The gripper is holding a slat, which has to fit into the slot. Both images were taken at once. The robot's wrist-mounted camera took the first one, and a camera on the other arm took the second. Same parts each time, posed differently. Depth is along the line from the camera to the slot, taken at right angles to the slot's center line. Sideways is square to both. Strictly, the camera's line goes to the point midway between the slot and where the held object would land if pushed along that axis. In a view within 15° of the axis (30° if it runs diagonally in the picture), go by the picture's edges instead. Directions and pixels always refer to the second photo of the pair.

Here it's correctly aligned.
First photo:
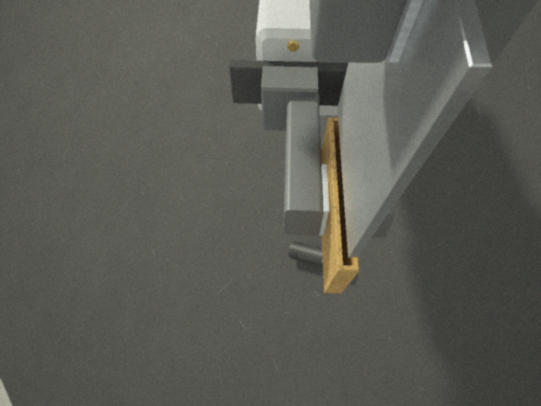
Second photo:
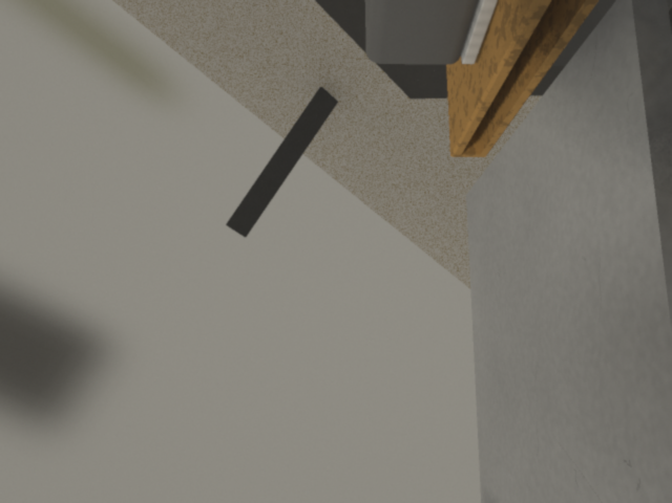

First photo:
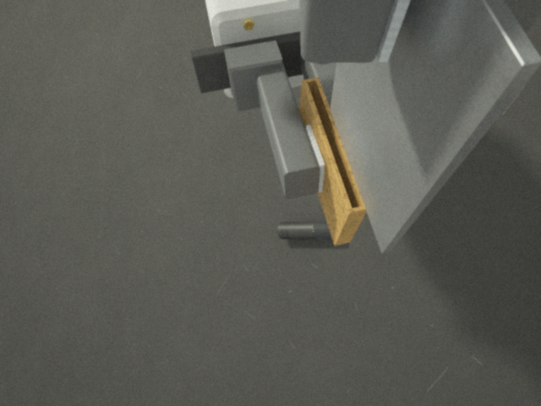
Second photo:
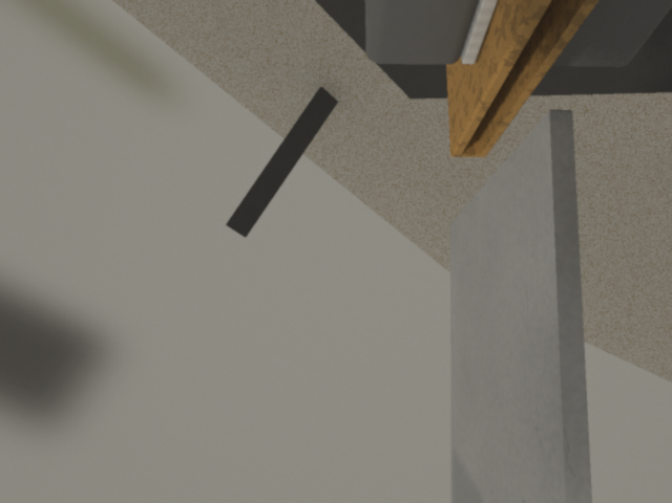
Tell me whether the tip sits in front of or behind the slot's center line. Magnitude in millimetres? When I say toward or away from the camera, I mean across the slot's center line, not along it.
18.4 mm behind
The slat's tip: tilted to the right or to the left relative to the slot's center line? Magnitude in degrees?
2.1 degrees right
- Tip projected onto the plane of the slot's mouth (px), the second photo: (489, 137)
